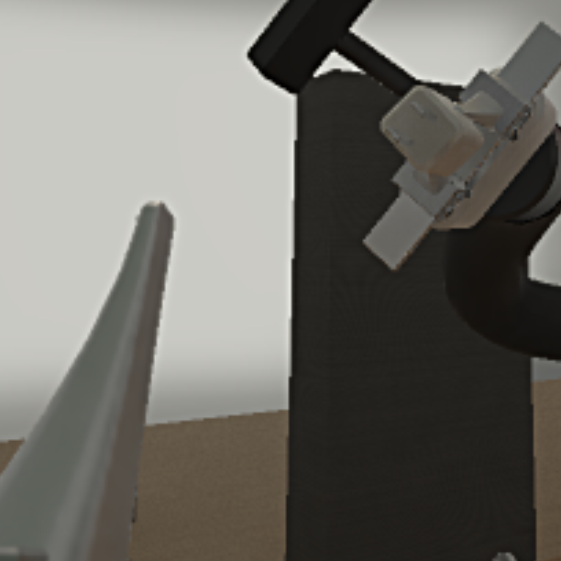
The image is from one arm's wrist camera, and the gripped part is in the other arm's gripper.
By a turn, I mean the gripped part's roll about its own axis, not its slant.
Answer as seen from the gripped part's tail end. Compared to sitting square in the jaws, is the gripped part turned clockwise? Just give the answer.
No
